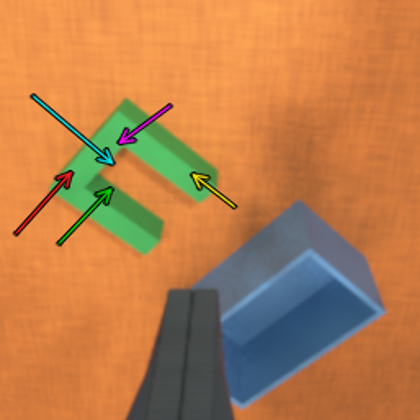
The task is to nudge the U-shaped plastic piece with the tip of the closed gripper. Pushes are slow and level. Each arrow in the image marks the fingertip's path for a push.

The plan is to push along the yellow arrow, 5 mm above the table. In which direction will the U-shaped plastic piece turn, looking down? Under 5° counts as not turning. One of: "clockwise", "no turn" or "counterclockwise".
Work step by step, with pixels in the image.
The push goes from [234, 206] to [193, 174].
In the image, it goes mostly left.
The center of mass is at [128, 173]. Projected to the push's height, it's at [130, 168].
The push's line passes above the center of mass.
Pushing left, above the center of mass, turns it counterclockwise.
Answer: counterclockwise
